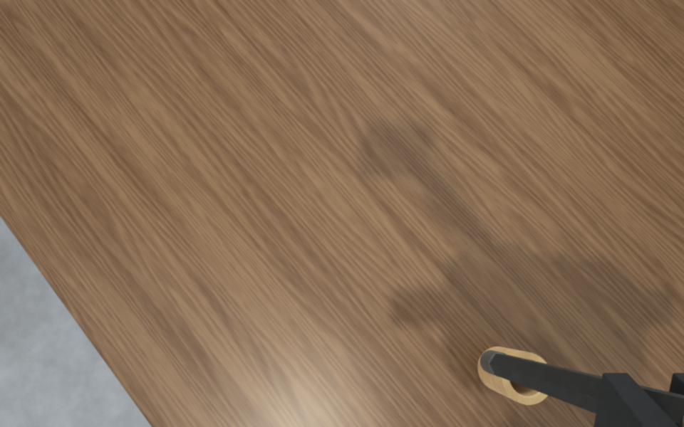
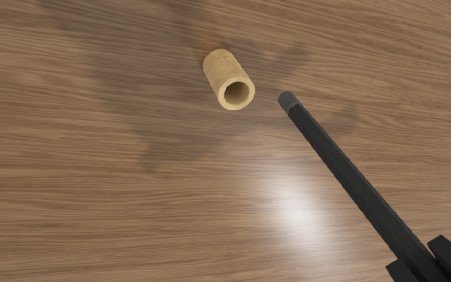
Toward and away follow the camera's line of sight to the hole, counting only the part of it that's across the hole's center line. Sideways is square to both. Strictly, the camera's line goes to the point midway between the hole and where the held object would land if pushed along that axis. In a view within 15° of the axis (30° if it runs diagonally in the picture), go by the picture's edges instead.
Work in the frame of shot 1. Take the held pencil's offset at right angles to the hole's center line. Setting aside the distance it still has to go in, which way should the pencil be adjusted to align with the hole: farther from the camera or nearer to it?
Farther
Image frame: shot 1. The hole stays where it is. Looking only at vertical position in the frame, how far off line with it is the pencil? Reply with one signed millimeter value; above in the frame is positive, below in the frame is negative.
+2.0 mm
